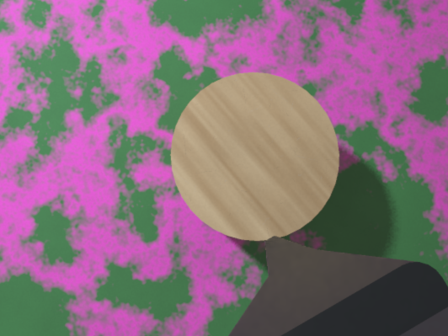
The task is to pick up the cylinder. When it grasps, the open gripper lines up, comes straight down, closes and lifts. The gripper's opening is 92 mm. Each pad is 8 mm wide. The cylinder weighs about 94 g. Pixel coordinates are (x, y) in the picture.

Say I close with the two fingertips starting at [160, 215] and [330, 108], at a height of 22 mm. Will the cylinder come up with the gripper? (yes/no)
yes
